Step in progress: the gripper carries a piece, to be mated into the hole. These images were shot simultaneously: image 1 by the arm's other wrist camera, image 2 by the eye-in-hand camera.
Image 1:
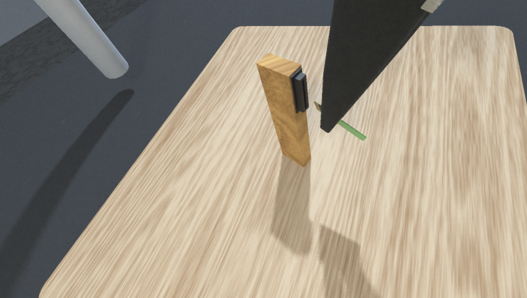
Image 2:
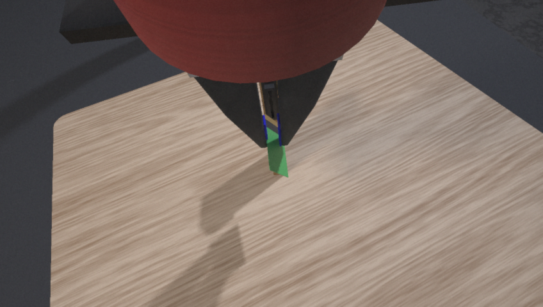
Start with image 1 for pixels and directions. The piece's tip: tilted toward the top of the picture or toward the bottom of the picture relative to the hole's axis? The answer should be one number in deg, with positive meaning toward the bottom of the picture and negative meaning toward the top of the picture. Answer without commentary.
-9.8

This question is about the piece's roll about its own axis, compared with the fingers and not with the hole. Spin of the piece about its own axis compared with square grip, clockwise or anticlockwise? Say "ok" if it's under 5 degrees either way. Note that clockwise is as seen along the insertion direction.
anticlockwise

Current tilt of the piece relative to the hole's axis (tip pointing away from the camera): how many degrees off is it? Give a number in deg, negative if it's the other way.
-12.6

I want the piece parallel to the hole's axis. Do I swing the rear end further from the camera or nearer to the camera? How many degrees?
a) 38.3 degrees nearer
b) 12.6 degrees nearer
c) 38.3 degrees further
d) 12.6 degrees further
b

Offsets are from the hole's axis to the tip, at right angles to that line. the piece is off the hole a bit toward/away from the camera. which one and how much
away, 5 mm

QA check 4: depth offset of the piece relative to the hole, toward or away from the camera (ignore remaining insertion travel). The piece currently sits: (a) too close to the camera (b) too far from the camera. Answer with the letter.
b

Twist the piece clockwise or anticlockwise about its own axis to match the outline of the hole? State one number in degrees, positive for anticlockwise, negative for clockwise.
-26.5
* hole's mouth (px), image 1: (304, 94)
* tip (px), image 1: (315, 105)
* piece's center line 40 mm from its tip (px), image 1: (362, 137)
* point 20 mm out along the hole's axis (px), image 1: (327, 105)
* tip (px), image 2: (273, 120)
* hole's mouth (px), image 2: (271, 105)
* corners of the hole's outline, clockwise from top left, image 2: (268, 91), (271, 91), (274, 117), (271, 118)
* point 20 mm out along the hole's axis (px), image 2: (273, 124)
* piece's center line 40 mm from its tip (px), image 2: (279, 171)
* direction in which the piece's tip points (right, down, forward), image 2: [-0.10, -0.93, 0.35]
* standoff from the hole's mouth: 10 mm
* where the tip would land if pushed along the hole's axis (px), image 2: (272, 111)
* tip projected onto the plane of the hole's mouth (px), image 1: (305, 100)
